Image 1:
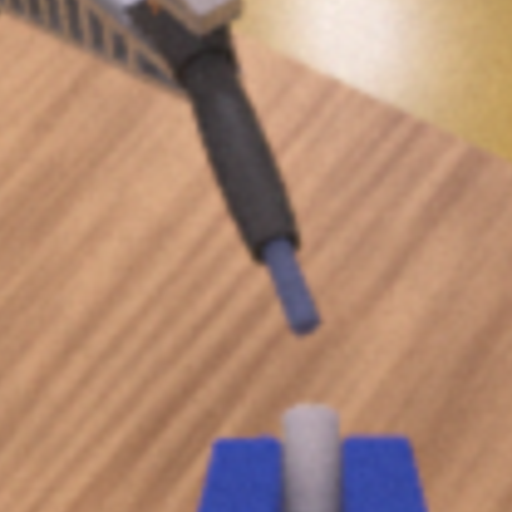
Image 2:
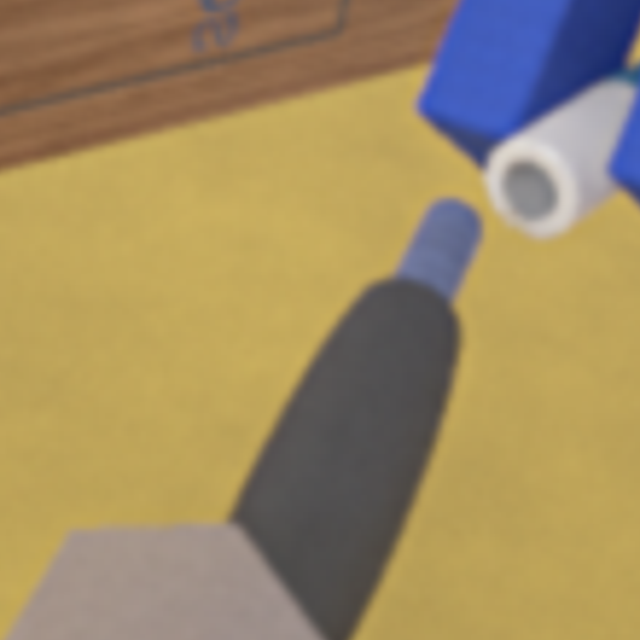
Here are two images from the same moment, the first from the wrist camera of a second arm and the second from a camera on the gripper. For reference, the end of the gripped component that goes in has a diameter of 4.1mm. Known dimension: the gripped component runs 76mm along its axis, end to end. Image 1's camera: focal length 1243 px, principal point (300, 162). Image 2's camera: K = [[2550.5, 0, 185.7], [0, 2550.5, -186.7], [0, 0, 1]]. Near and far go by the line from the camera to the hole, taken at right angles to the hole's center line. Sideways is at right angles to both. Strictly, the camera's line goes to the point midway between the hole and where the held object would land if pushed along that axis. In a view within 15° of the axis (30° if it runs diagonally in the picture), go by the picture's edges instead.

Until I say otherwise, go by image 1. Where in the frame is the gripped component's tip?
(306, 327)

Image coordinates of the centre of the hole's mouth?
(311, 414)

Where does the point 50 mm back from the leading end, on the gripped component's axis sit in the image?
(199, 51)

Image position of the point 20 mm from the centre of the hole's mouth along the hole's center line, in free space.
(309, 269)

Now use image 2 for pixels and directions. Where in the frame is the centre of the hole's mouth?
(528, 190)

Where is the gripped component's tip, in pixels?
(453, 224)

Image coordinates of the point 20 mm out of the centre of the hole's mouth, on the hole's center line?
(369, 296)

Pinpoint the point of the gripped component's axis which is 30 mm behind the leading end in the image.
(327, 499)

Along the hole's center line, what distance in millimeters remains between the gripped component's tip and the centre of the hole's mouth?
11 mm

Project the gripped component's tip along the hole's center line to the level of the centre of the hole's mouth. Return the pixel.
(536, 170)

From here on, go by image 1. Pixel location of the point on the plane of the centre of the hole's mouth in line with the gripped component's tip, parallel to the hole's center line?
(307, 409)

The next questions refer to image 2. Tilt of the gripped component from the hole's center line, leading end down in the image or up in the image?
Up

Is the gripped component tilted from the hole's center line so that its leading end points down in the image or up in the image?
Up

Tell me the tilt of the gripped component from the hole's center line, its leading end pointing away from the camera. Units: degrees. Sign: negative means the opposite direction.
9

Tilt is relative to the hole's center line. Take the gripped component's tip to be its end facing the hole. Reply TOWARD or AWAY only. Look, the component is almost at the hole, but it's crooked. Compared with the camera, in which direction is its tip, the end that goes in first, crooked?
AWAY

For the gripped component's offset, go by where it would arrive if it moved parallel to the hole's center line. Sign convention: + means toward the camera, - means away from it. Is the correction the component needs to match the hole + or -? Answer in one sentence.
The correction is -.

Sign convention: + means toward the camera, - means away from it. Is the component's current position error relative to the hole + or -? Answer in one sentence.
The error is +.

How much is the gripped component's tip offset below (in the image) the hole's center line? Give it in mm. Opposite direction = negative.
-1

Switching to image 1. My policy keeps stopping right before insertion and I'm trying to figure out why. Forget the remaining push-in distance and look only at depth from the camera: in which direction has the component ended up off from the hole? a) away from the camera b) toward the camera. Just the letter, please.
b

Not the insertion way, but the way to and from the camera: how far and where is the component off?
2 mm too close to the camera
